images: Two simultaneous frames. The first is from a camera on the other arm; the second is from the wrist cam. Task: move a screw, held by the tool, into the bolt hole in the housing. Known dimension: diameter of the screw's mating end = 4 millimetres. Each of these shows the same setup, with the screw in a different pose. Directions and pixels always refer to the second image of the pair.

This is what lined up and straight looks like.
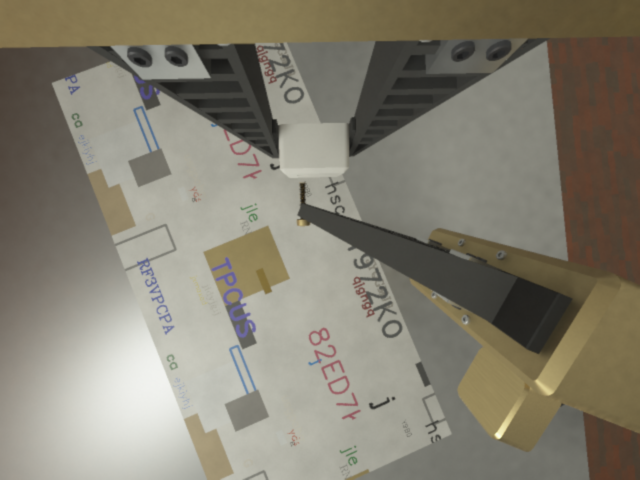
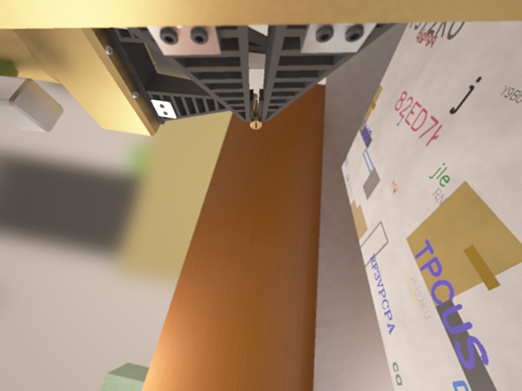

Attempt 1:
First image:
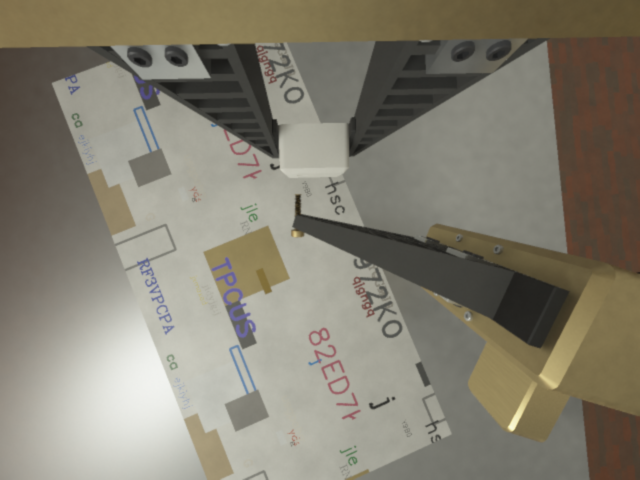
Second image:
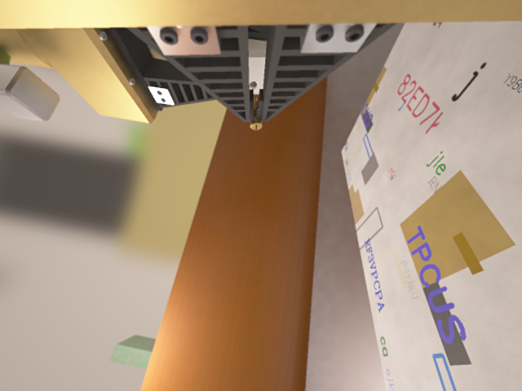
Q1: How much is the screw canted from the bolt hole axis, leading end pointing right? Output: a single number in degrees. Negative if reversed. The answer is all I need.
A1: -2
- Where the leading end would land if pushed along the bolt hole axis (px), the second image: x=253, y=88

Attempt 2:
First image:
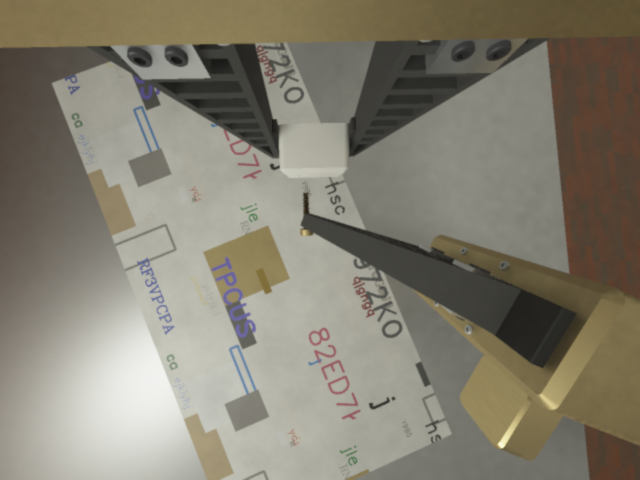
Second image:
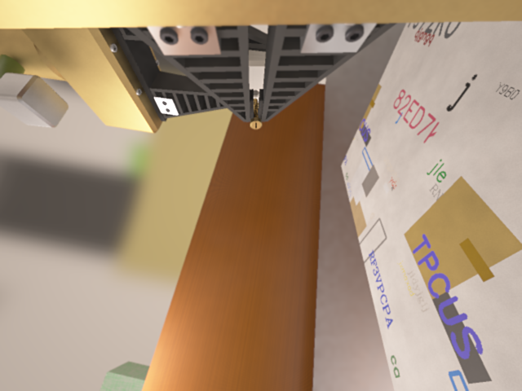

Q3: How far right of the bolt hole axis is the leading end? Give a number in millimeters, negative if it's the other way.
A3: -1

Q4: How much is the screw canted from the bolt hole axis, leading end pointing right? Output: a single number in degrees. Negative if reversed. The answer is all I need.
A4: 0
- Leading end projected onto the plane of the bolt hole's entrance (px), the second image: x=254, y=91

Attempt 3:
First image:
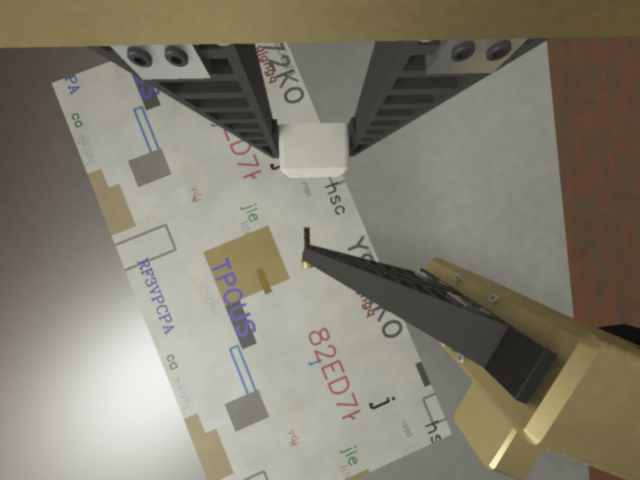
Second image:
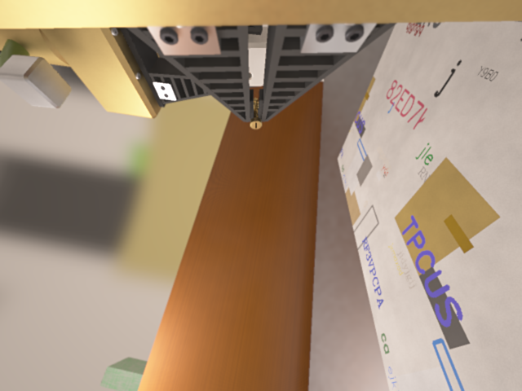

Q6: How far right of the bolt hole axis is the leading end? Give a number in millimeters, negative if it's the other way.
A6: 4

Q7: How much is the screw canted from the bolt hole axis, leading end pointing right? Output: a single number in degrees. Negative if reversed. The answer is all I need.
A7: 0
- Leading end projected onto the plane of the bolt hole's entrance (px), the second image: x=254, y=74

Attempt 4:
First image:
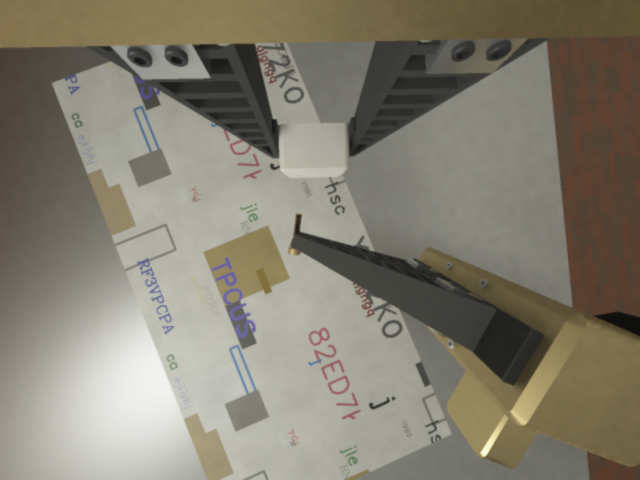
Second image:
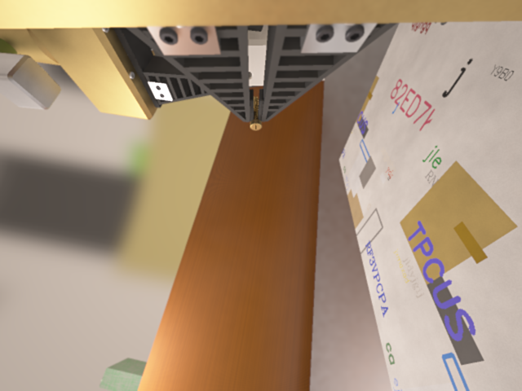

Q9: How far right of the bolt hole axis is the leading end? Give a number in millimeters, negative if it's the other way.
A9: 4

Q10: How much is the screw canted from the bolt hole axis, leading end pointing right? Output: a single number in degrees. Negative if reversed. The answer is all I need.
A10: 1
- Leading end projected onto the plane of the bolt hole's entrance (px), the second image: x=254, y=78

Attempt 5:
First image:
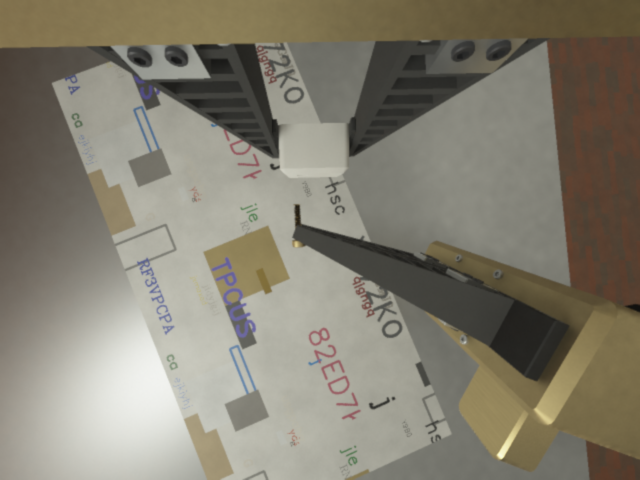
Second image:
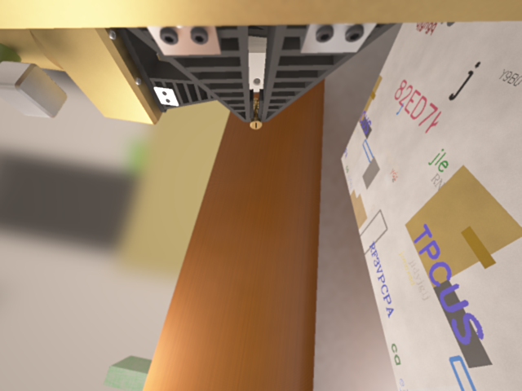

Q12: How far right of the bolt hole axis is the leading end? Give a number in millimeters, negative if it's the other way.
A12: -2

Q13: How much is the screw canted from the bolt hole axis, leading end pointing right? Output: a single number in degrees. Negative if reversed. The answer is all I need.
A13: 0
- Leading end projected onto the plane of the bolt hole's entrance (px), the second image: x=254, y=85
